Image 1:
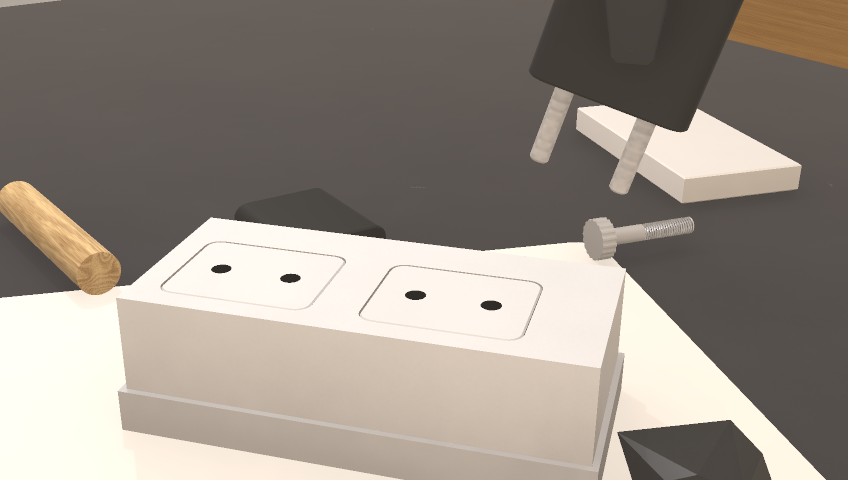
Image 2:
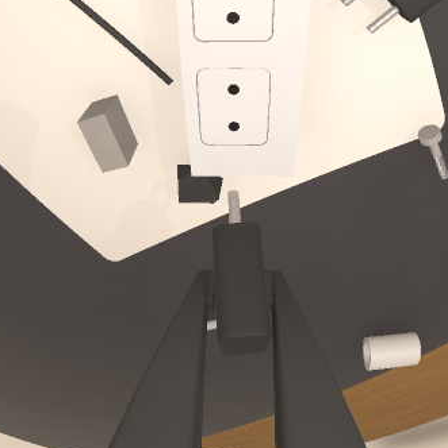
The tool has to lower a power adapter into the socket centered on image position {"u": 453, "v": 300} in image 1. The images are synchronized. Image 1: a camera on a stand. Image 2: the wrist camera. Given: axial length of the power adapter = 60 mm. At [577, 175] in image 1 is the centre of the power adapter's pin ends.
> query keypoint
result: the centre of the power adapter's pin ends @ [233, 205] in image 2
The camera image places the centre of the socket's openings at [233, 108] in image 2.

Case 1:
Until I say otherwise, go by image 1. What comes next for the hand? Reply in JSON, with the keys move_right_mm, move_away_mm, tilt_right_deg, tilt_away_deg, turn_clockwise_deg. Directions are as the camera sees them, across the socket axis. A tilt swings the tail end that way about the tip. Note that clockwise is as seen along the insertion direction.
{"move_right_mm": -27.6, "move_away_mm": 4.5, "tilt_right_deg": -17, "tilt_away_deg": -2, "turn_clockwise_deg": 0}
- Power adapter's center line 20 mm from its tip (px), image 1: [610, 93]
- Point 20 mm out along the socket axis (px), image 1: [454, 224]
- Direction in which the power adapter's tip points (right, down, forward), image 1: [-0.30, 0.87, 0.38]
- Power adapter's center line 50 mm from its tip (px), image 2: [242, 320]
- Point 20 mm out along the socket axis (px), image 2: [232, 129]
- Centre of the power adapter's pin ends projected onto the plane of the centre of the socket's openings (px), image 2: [235, 158]
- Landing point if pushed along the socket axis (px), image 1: [567, 314]
